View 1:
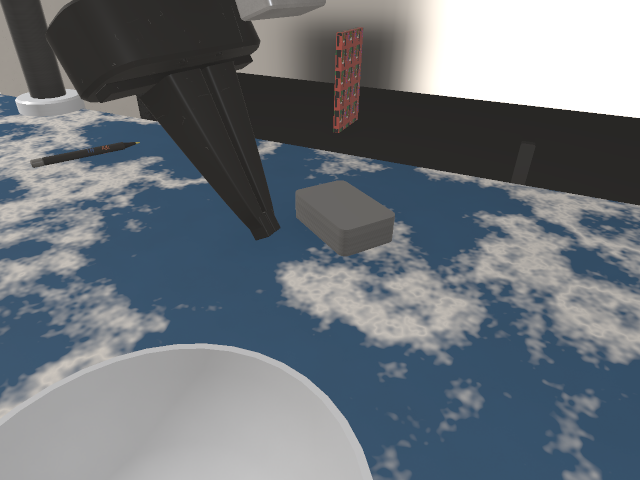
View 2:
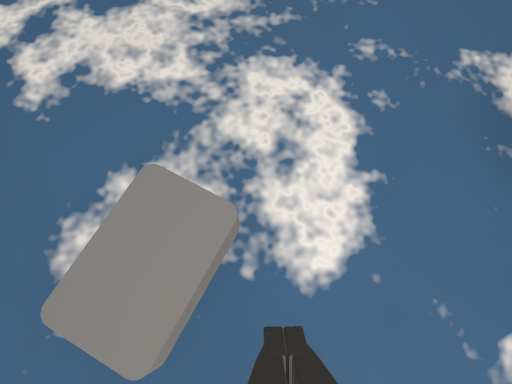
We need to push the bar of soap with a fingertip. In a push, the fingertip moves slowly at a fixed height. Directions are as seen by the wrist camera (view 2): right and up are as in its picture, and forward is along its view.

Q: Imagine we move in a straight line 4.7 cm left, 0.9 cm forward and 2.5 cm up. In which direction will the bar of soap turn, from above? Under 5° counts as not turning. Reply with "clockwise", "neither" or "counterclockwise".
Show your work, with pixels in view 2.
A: The push goes from (282, 342) to (177, 279).
In view 2, it goes mostly left.
The center of mass is at (152, 263).
The push's line passes through the center of mass.
Pushing left, through the center of mass, slides it with almost no turn.
Answer: neither

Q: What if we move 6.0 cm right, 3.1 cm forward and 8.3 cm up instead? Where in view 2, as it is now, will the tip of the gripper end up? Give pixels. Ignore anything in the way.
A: (393, 155)
